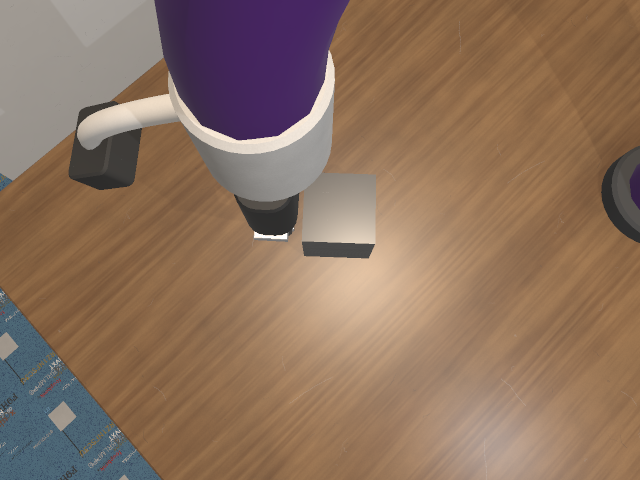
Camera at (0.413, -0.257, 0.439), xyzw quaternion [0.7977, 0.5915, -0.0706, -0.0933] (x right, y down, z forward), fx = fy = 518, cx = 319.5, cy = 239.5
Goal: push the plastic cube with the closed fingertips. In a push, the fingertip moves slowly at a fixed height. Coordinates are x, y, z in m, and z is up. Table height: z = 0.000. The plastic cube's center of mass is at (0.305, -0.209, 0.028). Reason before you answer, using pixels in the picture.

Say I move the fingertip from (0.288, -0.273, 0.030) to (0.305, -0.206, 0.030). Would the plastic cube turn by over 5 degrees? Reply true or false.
Center of mass: (338, 217)
Path: (257, 219) to (342, 215)
Looking along the push, its line passes 0.001 m left of the center of mass.
That leaves almost no lever to turn it.
Answer: false
